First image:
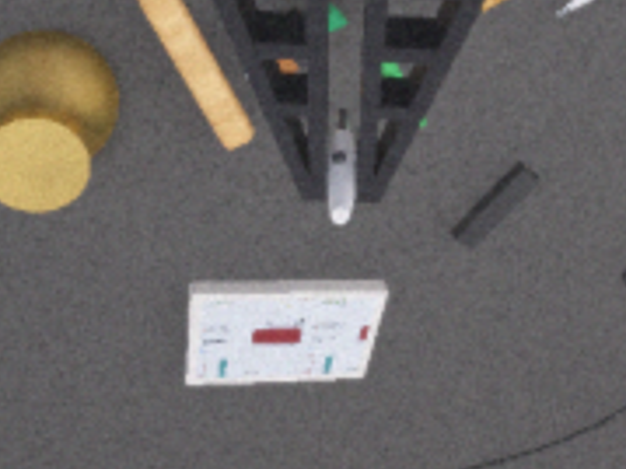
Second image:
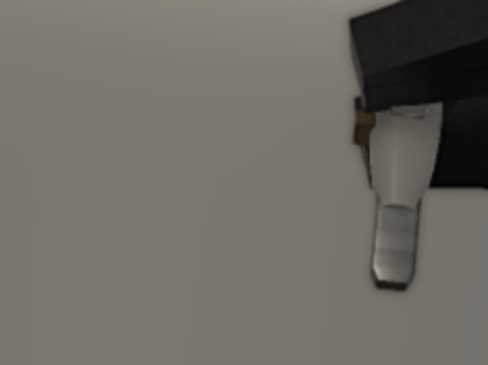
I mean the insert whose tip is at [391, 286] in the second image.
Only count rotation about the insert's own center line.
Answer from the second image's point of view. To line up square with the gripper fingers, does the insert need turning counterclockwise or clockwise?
counterclockwise
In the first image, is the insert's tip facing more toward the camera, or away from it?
away
